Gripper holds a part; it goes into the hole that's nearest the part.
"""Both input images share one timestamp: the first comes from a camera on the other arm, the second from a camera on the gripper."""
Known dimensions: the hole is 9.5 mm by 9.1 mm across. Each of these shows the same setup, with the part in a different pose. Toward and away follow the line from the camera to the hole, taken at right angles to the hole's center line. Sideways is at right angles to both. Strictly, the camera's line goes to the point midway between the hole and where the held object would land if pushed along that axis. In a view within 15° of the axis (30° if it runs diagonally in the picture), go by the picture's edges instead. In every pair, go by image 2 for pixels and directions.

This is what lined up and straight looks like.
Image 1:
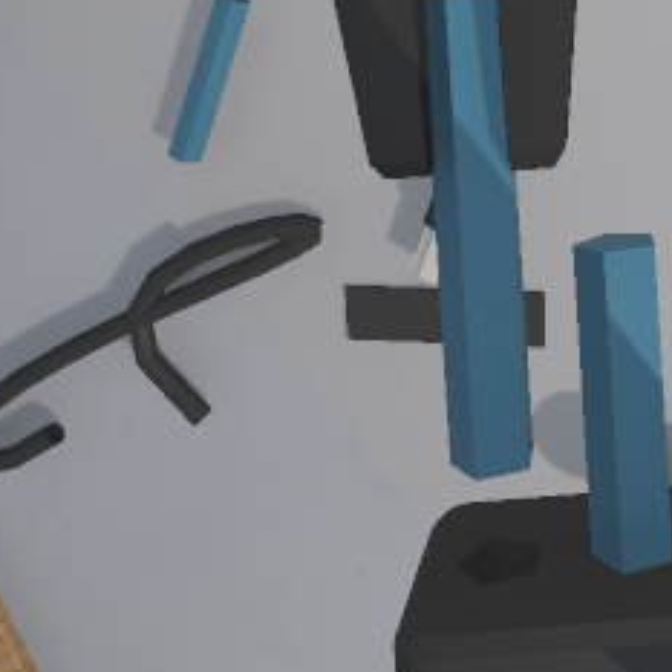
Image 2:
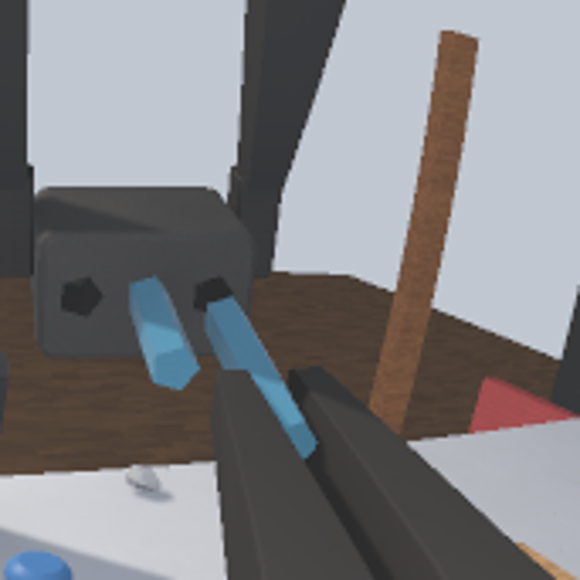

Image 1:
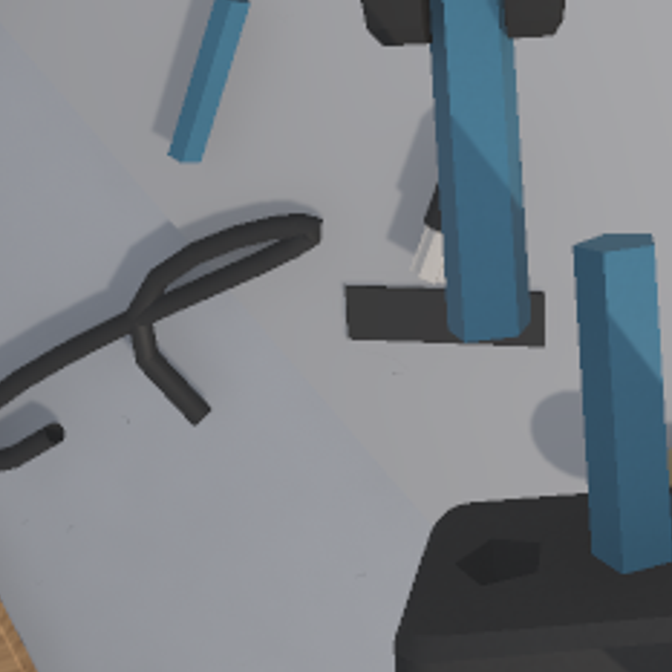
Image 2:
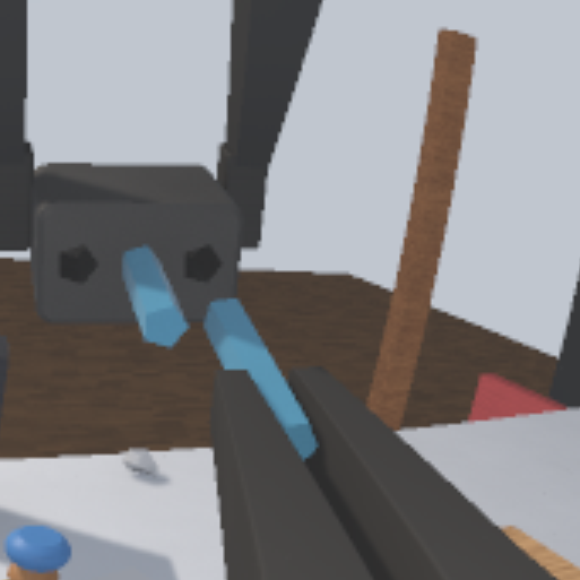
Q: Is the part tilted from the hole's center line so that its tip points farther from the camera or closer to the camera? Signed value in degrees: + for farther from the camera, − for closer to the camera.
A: 0.0

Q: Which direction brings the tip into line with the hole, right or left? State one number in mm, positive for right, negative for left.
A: +1.2

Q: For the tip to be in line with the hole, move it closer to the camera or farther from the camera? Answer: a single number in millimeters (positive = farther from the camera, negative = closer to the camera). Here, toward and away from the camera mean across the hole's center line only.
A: -1.7

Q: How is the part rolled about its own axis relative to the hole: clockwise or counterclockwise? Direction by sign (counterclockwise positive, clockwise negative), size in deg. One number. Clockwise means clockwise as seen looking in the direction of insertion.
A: -9.2
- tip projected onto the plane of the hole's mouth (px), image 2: (200, 272)

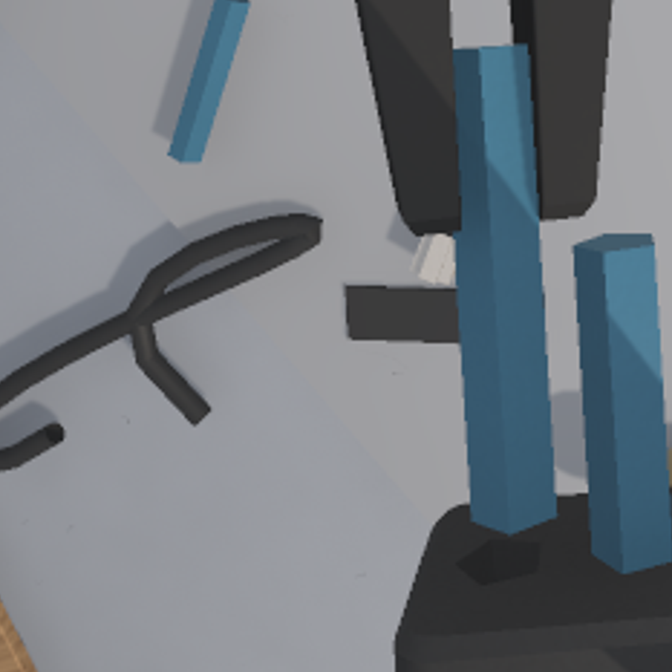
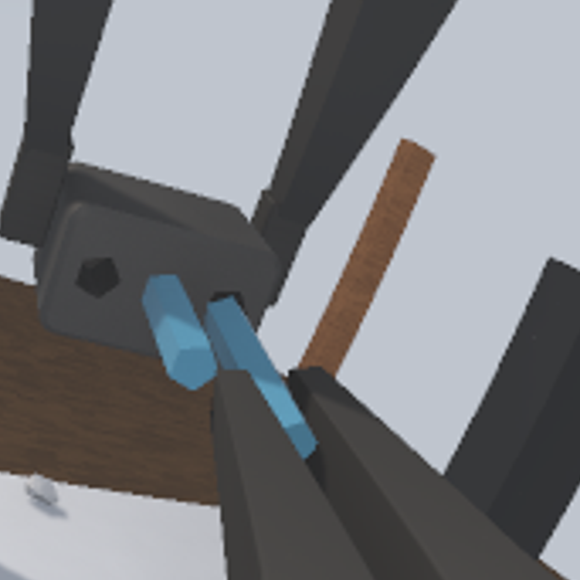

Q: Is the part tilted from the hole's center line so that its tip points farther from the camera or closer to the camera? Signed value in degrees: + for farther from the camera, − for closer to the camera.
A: 0.0

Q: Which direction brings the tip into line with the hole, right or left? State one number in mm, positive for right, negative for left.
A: +1.2

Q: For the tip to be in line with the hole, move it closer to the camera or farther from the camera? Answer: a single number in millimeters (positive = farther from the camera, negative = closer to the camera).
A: +1.5

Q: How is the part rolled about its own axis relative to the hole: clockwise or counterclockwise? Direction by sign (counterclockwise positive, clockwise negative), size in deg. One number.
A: +15.2
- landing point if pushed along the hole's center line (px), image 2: (218, 306)

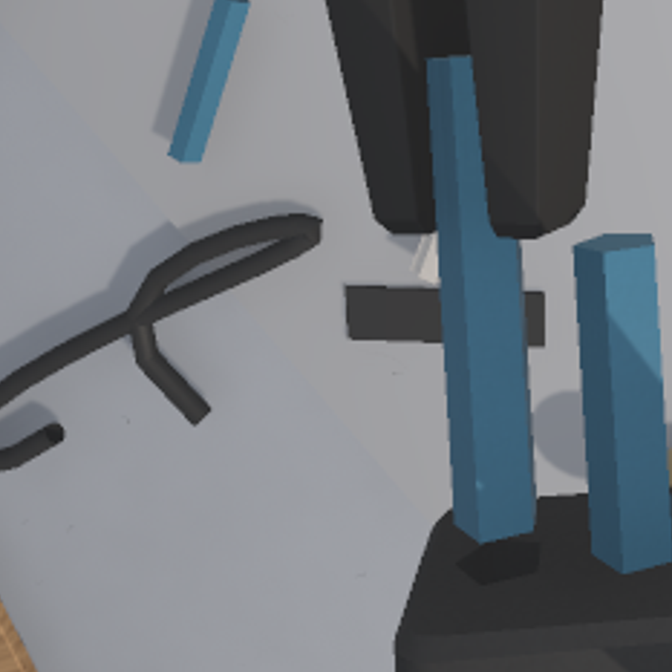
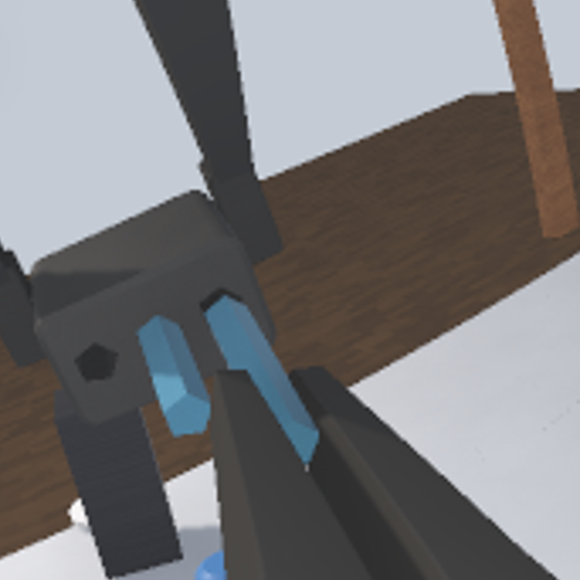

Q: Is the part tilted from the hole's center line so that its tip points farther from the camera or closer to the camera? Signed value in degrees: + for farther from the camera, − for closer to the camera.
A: 0.0

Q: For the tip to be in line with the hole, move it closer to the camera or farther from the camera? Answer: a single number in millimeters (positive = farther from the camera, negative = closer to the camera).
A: -0.1

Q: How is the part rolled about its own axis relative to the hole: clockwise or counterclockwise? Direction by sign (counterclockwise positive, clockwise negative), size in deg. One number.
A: 0.0
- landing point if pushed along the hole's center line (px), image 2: (221, 308)
